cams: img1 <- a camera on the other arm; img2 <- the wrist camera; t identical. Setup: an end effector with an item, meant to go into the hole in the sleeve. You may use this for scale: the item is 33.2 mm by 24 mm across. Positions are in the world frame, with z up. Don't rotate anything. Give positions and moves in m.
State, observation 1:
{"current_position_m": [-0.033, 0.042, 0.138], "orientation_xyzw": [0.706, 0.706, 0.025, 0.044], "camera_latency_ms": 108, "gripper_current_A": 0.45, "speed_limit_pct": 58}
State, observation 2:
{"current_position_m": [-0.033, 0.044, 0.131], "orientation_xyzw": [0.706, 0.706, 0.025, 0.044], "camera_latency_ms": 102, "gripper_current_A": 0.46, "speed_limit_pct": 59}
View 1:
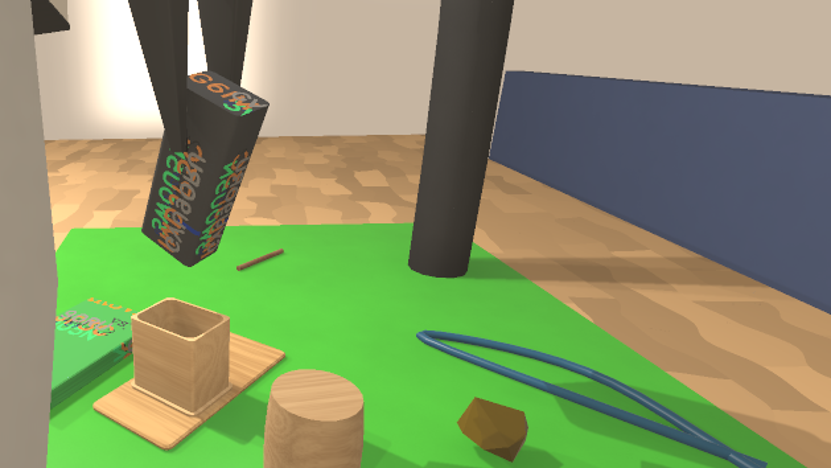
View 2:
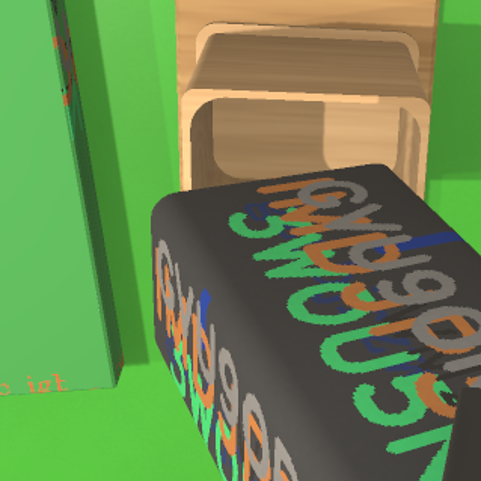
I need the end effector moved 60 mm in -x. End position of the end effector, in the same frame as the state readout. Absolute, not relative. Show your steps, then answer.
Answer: Now at [-0.033, 0.044, 0.131]
Move by [-0.060, 0.000, 0.000]
x: -0.033 - 0.060 = -0.093
y: 0.044 + 0.000 = 0.044
z: 0.131 + 0.000 = 0.131
Final answer: [-0.093, 0.044, 0.131]
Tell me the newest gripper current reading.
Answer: 0.46 A
